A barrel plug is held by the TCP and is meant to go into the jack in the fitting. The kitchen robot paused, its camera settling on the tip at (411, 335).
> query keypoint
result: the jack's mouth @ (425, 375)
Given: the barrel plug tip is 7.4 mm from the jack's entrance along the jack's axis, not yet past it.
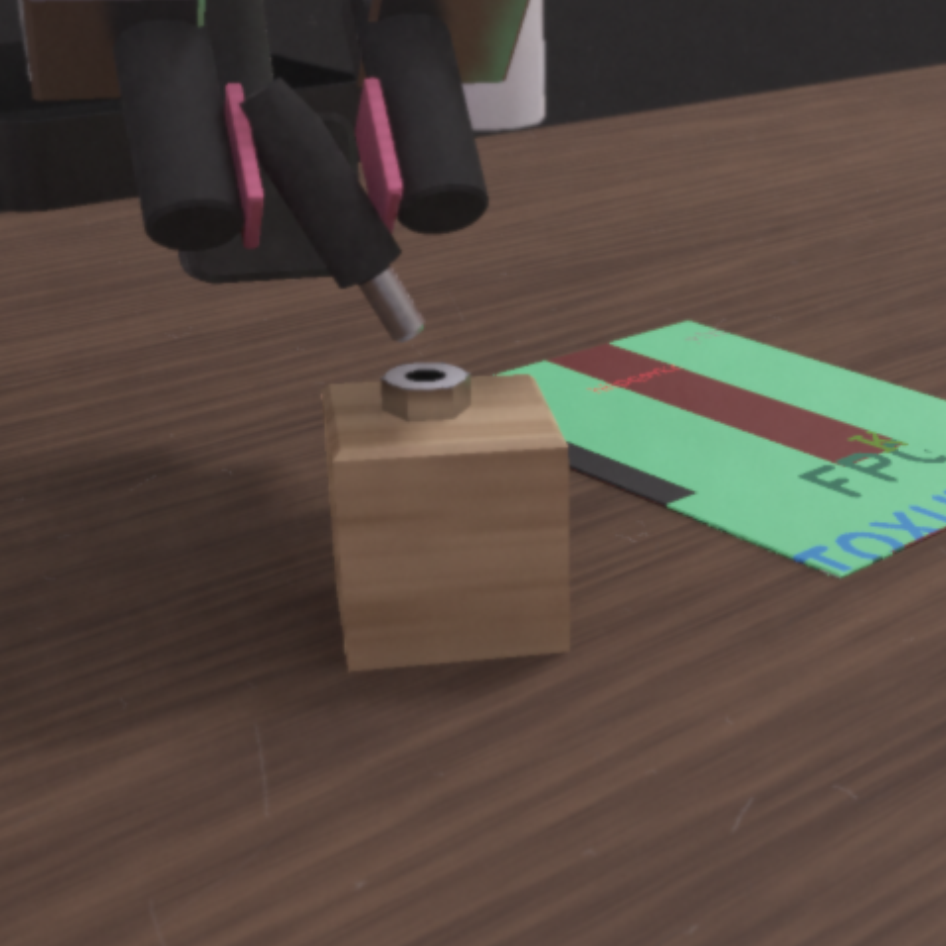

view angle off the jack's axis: 71°
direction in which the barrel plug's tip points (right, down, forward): [0.46, 0.78, 0.43]
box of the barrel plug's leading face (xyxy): [400, 327, 422, 342]

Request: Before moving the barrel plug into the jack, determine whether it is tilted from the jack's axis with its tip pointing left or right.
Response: right

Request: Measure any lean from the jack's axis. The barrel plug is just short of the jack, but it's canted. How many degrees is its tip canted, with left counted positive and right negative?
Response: -29°
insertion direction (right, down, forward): [-0.03, 0.89, 0.45]
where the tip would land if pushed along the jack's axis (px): (413, 383)

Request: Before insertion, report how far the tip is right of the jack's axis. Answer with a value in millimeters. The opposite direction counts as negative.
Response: -1.8

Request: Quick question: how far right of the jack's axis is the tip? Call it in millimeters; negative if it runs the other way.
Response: -1.8
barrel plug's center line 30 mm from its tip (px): (296, 150)

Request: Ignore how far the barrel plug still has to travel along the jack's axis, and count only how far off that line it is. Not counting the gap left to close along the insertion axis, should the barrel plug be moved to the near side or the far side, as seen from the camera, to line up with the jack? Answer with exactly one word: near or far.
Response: far

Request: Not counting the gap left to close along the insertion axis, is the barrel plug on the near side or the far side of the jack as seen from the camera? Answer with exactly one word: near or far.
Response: near
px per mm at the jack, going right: 6.8
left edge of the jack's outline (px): (404, 376)
